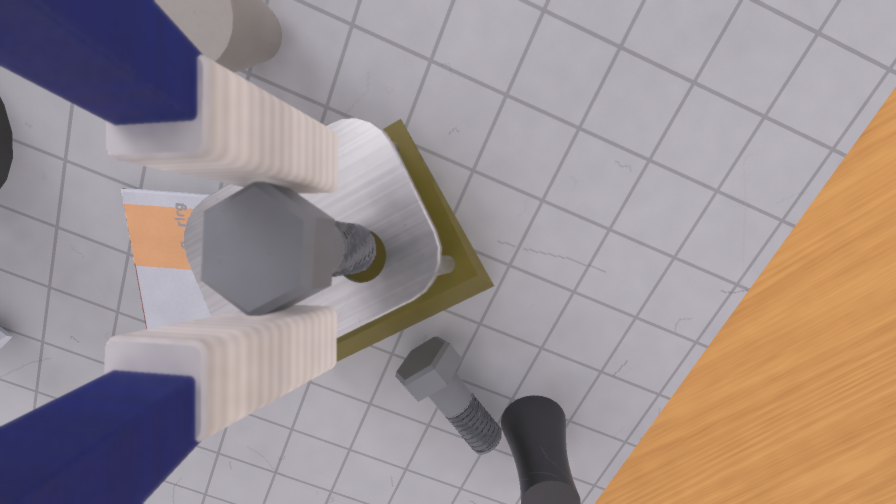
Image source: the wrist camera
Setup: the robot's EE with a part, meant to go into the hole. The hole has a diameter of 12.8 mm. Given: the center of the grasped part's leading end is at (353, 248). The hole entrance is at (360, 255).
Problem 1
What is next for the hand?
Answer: Move the part 1.7 mm down in the image and 1.6 mm towards the camera. Then guide it straight in.
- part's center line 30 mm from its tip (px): (284, 249)
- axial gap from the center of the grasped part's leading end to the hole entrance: 0.3 mm
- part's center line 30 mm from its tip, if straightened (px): (279, 247)
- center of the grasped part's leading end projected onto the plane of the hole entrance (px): (353, 248)
